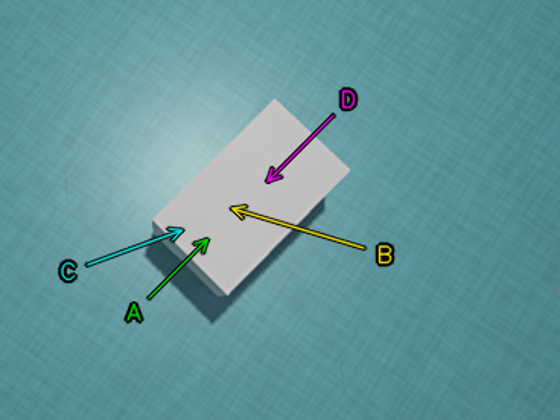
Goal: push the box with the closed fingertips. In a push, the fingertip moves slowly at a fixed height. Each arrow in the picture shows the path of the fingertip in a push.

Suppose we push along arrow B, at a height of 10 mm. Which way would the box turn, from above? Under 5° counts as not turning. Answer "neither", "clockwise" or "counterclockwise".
neither

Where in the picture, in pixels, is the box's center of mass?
(244, 203)

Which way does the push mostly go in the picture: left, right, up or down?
left
